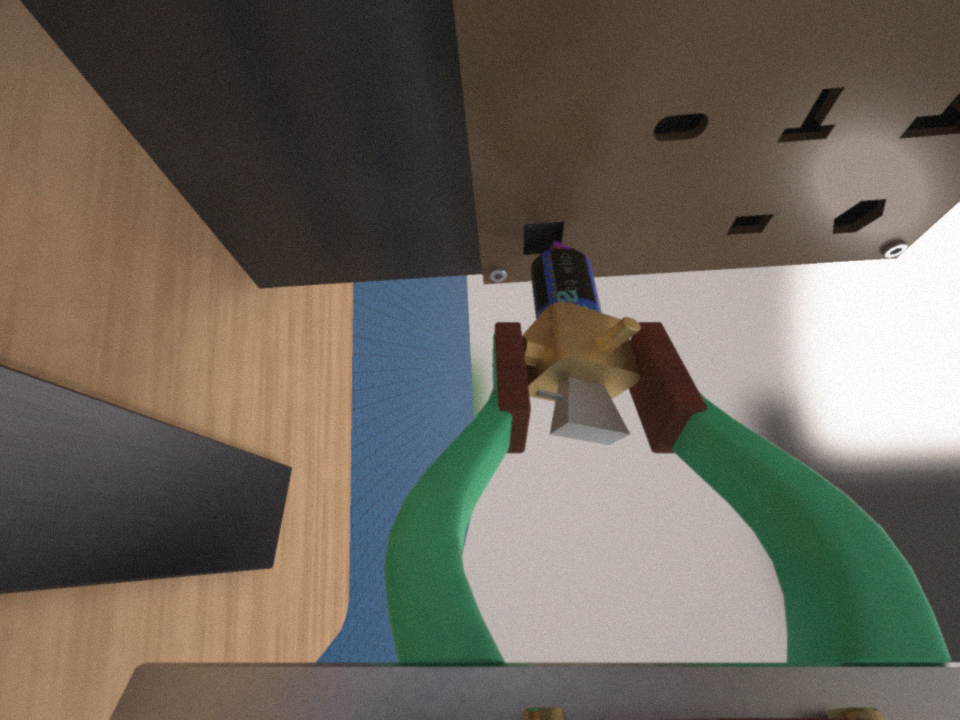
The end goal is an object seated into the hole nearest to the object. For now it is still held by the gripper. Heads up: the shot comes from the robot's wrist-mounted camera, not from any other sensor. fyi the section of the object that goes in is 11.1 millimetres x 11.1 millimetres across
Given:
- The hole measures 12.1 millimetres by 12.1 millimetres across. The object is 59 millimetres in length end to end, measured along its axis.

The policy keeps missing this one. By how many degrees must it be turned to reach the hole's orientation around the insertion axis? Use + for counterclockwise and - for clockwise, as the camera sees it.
29°
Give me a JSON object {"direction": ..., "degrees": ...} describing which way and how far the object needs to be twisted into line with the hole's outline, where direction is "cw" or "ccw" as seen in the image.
{"direction": "ccw", "degrees": 29}
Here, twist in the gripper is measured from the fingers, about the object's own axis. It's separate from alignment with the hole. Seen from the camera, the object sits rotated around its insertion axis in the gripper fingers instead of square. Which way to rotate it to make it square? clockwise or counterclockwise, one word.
counterclockwise
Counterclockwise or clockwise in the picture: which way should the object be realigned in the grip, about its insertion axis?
counterclockwise
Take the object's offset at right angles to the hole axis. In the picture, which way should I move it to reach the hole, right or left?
left
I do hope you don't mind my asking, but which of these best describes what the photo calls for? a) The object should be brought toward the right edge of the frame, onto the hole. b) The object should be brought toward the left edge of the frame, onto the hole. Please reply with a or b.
b
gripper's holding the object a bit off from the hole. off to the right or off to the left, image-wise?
to the right
